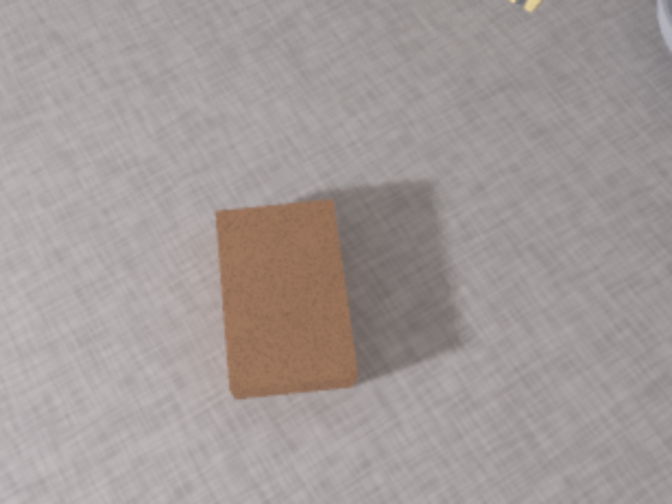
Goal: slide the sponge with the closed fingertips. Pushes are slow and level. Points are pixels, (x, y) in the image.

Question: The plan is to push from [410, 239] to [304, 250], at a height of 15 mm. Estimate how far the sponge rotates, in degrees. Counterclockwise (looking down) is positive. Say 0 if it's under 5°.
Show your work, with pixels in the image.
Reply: In the image, it goes mostly left.
The center of mass is at [284, 299].
The push's line passes above the center of mass.
Pushing left, above the center of mass, turns it counterclockwise.
Answer: 17
